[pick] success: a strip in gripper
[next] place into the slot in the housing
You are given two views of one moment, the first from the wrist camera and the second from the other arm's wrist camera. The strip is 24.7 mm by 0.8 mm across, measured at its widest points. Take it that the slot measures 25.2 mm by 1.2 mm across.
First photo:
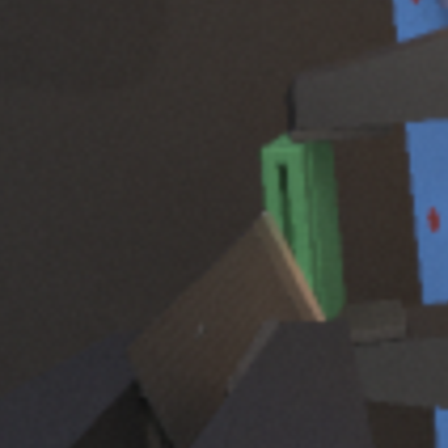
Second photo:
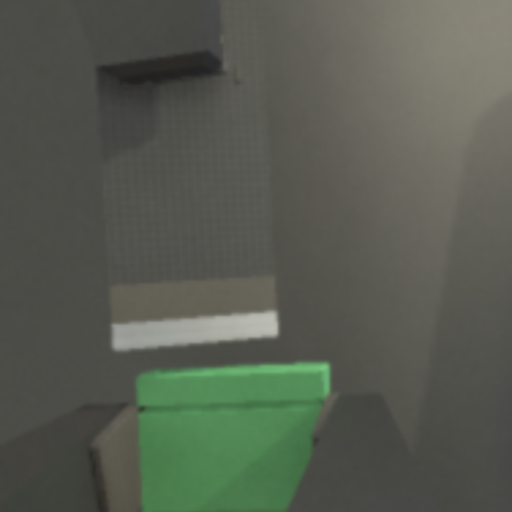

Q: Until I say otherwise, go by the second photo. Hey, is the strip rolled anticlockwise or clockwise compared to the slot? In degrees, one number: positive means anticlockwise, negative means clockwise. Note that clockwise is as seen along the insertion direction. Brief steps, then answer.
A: Across its tip, its midline runs from (116, 350) to (275, 335)
Matched to the slot, that would run from (123, 345) to (274, 339)
So it's rolled about 22° anticlockwise
Final answer: 22

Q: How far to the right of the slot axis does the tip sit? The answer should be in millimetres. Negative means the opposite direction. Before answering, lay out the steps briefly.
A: Tip at (199, 342), slot at (235, 368)
Gap along the axis ≈ 5.0 mm
Pushed straight in, it lands at (200, 373)
Its miss has a component of 34.9 px to the left
Scale that way ≈ 6.48 px/mm
Offset = 34.9 / 6.48 = 5.4 mm
Final answer: -5.4

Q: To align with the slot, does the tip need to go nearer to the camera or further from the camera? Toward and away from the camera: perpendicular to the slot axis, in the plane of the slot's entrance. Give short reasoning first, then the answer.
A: The second photo: tip at (199, 342), slot at (235, 368)
The first photo: tip at (306, 287), slot at (288, 249)
Let g be the gap along the axis, d the offset away from the second photo's camera, and s the offset to the right in the second photo
s ≈ -5.4 mm
In the second photo it looks 4.7 mm out along the axis: 0.99 g + 0.15 d = 4.7
In the first photo it looks 2.3 mm out along the axis: 0.33 g + 0.85 d - 0.41 s = 2.3
Solving: g = 5.0 mm, d = -1.9 mm
Final answer: Further

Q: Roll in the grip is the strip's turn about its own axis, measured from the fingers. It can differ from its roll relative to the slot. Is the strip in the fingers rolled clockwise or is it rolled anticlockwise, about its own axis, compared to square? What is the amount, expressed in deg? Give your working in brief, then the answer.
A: Across its tip, its midline runs from (116, 350) to (275, 335)
Square in the fingers, that would run from (123, 345) to (274, 339)
So it's rolled about 22° anticlockwise
Final answer: Anticlockwise, 22 degrees

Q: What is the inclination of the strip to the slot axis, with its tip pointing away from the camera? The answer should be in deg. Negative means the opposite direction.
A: 2
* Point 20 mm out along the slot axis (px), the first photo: (252, 287)
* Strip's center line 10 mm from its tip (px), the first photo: (293, 308)
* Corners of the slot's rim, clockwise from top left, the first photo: (277, 165), (285, 164), (299, 331), (291, 332)
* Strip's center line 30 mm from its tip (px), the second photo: (188, 154)
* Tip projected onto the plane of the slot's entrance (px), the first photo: (313, 278)

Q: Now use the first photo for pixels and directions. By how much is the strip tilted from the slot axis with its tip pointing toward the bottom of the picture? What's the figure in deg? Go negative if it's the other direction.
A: 0
